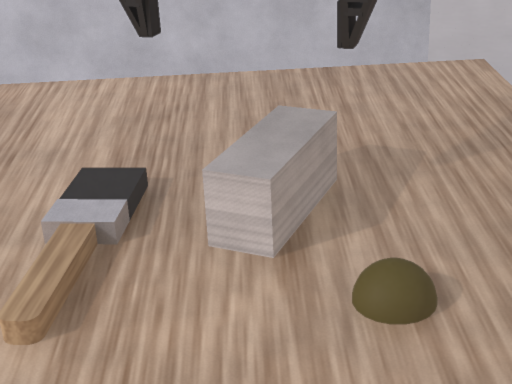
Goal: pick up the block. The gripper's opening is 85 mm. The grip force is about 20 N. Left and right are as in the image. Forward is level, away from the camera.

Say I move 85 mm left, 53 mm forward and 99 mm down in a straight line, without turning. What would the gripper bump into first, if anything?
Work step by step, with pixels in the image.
Path of the gripper's tip: (244, 40) to (99, 199)
Height above the table: 109 mm to 10 mm
After 95 mm, a finger hits the block at (222, 161).
Answer: The block
